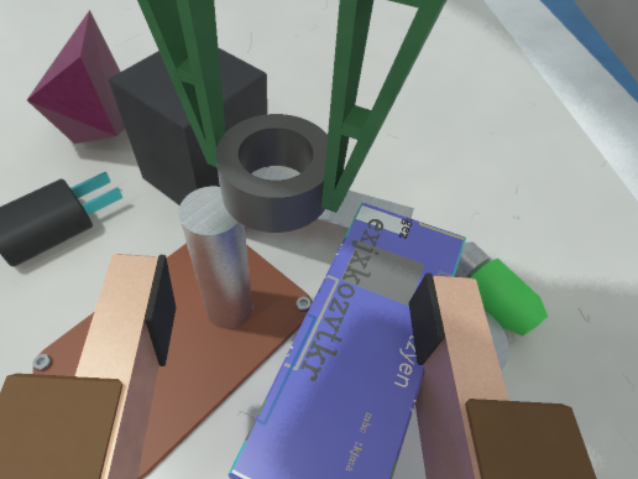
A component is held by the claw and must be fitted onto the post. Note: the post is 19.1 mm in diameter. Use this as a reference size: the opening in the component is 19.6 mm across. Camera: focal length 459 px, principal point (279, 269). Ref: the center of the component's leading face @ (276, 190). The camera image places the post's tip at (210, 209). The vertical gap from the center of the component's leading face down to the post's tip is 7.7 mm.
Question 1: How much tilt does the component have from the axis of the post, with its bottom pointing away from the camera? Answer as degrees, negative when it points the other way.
0

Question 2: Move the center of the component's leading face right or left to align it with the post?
left

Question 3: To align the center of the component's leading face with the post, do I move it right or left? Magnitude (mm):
left, 19.5 mm

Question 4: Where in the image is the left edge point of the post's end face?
(178, 212)

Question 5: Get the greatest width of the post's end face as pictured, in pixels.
64 px

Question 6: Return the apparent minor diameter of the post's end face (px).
48 px

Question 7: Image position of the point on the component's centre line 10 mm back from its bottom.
(275, 164)

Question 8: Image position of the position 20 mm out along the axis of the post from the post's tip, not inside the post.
(201, 159)

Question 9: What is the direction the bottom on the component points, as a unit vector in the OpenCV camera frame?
[0.00, 0.55, 0.83]

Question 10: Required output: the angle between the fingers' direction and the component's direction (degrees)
0°

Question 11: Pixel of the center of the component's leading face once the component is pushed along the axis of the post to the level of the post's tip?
(276, 208)

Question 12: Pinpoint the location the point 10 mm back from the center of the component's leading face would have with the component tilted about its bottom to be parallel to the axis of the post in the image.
(275, 164)

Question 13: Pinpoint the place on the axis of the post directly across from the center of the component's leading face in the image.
(207, 191)
